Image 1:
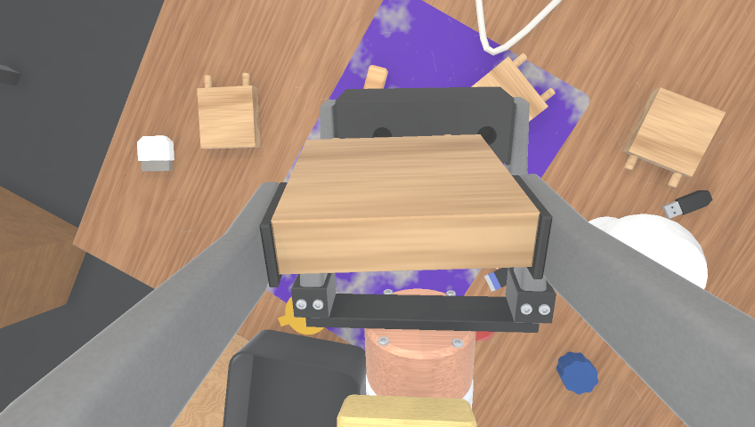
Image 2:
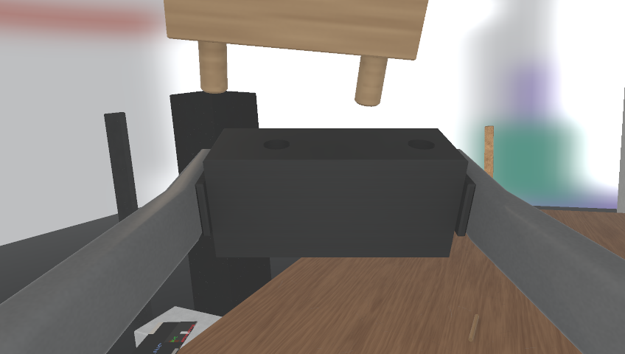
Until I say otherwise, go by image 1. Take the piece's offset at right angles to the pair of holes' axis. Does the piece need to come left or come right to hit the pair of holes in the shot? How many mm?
Right, 15.8 mm
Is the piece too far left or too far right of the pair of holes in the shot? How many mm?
Left, 15.8 mm
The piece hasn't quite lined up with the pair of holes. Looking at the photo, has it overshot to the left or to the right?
It has overshot to the left.
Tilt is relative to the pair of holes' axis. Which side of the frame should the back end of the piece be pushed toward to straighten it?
Left
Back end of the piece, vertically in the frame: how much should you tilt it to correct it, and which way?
2°, up
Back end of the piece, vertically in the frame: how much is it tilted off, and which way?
2°, down
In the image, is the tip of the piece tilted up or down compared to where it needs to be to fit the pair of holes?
up
